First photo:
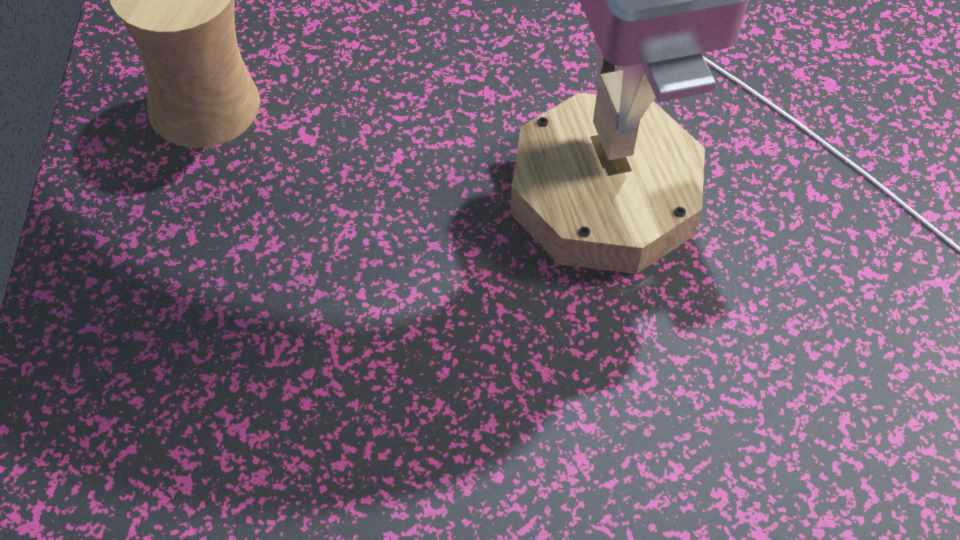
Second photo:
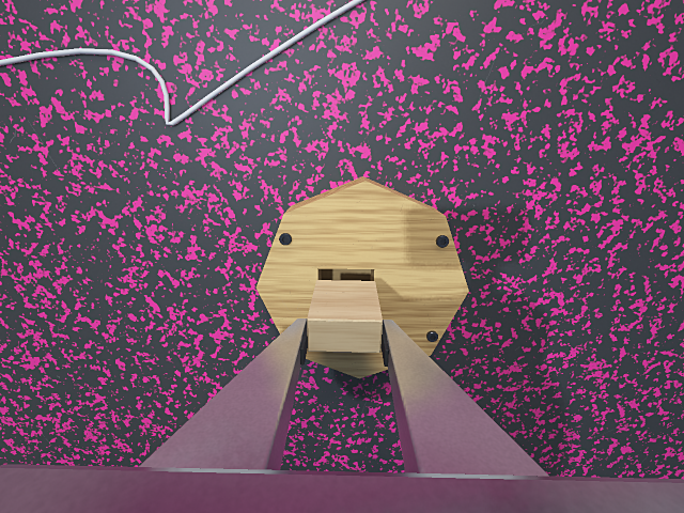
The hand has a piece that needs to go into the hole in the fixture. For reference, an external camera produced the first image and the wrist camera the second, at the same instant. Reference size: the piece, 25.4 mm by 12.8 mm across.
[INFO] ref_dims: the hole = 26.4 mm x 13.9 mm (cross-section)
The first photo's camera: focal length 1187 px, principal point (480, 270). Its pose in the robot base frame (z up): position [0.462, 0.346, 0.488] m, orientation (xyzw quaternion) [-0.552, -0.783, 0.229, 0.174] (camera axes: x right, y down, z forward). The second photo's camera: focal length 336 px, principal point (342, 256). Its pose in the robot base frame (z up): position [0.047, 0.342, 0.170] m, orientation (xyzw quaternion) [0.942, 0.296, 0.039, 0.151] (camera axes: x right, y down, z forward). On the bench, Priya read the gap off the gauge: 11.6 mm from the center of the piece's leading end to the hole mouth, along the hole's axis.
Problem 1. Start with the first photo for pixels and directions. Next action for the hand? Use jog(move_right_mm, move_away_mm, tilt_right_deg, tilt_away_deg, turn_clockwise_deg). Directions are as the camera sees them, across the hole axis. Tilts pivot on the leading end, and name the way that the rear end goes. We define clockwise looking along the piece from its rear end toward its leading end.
jog(0.3, 0.1, 0, 0, 0)

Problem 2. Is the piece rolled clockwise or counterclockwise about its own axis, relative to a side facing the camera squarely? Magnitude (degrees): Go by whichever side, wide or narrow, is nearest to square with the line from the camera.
counterclockwise, 25°

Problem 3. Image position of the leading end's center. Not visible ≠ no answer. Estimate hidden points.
(612, 139)

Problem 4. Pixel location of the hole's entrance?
(610, 153)

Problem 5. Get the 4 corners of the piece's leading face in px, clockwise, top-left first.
(593, 123), (616, 118), (632, 155), (609, 160)

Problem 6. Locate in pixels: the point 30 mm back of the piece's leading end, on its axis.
(619, 98)

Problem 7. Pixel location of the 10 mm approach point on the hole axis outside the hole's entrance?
(613, 141)

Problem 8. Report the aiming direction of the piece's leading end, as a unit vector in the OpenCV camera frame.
[-0.01, 0.55, 0.83]

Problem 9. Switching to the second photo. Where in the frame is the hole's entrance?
(345, 282)

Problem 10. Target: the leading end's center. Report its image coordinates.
(345, 293)

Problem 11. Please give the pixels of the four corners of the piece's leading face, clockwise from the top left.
(317, 280), (373, 281), (372, 306), (318, 305)

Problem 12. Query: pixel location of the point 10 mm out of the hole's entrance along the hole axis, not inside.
(345, 291)

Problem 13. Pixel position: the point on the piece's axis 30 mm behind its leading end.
(344, 328)

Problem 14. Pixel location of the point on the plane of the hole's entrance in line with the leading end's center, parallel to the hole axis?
(345, 283)

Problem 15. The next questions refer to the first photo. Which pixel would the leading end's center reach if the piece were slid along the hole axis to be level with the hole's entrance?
(610, 153)

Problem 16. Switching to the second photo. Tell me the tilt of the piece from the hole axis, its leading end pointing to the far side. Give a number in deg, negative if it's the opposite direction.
0
